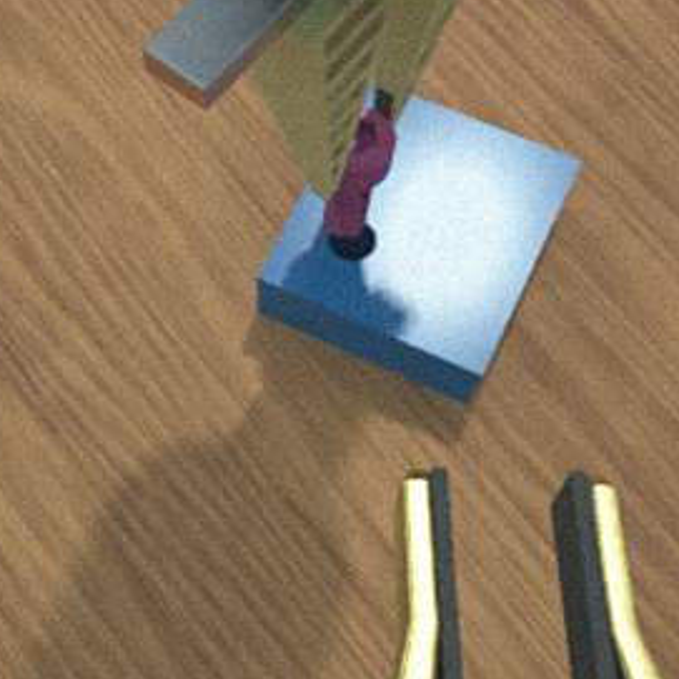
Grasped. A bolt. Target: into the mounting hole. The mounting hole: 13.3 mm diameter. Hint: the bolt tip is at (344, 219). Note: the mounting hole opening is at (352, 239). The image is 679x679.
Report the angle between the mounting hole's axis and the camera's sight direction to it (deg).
31 deg
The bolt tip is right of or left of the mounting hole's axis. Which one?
left
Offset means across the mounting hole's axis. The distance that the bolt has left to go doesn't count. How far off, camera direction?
5 mm too far from the camera.
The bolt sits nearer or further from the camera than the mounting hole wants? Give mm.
Further, 5 mm.
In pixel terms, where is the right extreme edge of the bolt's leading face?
(365, 222)
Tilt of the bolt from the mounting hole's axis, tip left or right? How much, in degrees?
0 deg
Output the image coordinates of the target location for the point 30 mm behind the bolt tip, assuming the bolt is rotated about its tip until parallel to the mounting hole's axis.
(355, 153)
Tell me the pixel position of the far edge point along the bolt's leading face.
(347, 201)
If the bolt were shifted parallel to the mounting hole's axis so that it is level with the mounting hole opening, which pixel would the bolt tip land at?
(344, 221)
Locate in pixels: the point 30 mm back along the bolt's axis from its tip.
(355, 153)
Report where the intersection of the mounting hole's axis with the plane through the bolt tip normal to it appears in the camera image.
(353, 237)
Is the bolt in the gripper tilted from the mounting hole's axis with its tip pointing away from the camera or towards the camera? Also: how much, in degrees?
0 deg
